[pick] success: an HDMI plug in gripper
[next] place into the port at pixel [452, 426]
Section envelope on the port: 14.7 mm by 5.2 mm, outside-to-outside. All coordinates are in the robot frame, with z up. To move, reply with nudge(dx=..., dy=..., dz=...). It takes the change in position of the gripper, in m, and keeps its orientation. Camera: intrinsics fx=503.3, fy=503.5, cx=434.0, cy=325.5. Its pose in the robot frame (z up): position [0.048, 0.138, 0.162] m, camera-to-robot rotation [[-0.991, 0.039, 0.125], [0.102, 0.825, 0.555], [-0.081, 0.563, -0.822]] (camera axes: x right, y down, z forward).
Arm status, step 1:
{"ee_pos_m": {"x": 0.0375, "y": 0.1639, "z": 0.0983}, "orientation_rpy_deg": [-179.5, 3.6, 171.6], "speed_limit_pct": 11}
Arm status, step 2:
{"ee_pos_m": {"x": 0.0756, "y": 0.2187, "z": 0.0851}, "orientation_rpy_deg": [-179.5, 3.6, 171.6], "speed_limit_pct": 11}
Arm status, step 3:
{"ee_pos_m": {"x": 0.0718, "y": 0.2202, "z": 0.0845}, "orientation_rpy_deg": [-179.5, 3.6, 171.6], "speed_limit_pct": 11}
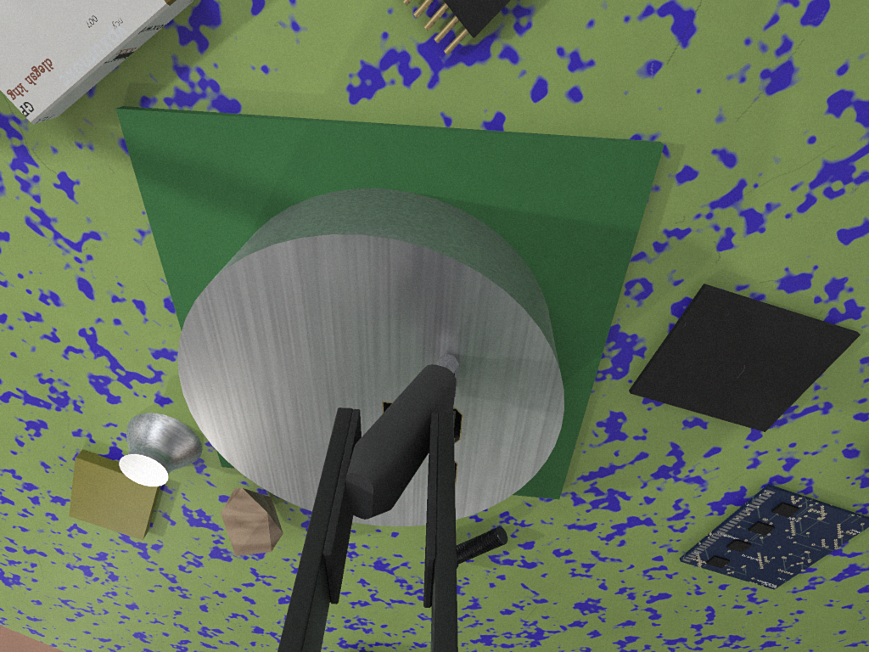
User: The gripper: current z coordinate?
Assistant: 0.0845 m
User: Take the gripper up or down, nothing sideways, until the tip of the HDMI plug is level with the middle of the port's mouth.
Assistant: nudge(dx=0.0000, dy=0.0000, dz=-0.0020)
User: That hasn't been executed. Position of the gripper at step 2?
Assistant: {"x": 0.0756, "y": 0.2187, "z": 0.0851}
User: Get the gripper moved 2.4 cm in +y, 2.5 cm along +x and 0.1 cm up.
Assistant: nudge(dx=0.0250, dy=0.0240, dz=0.0010)
